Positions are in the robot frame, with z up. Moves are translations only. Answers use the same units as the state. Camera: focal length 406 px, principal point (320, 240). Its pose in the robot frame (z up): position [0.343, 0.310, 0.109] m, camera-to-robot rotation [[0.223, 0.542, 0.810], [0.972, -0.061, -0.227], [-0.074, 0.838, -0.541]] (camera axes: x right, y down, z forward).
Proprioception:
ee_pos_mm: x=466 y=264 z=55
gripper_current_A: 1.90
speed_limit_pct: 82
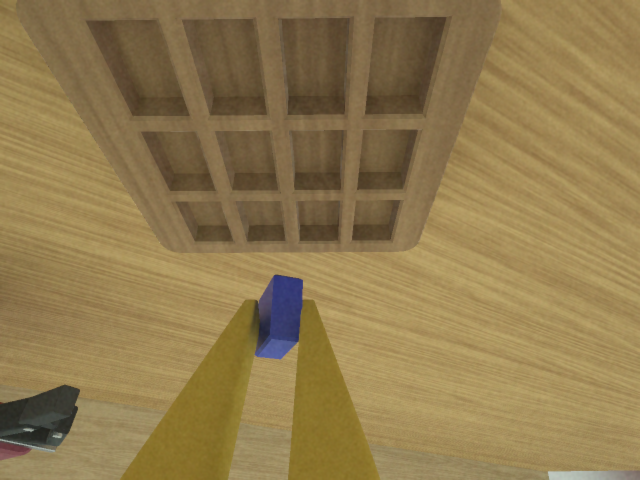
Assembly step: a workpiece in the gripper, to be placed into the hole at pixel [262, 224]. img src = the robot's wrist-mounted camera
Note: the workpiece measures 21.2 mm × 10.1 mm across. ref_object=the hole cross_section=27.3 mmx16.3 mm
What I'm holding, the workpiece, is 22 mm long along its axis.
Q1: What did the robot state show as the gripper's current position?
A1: x=466 y=264 z=55

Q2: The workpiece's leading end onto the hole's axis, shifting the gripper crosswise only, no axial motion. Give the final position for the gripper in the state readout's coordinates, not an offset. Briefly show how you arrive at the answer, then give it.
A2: Now at x=466 y=264 z=55
Move by x=-2 y=-8 z=1
x: 466 - 2 = 464
y: 264 - 8 = 256
z: 55 + 1 = 56
=> x=464 y=256 z=56
